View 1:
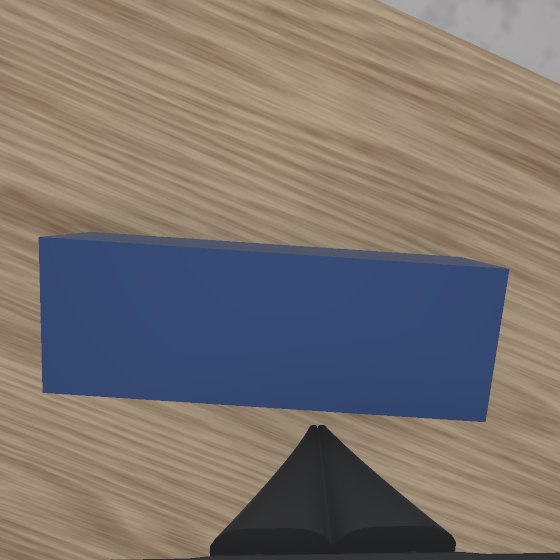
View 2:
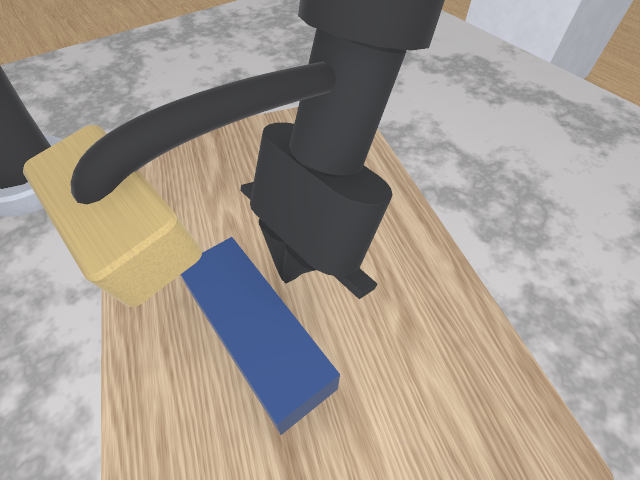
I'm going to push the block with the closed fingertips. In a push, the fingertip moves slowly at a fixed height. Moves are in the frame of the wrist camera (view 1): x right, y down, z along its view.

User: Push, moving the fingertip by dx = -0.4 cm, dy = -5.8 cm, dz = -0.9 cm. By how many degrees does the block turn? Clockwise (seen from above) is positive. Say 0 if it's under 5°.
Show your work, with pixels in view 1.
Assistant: The push goes from (317, 435) to (307, 262).
In view 1, it goes mostly up.
The center of mass is at (270, 318).
The push's line passes right of the center of mass.
Pushing up, right of the center of mass, turns it counterclockwise.
Answer: -32
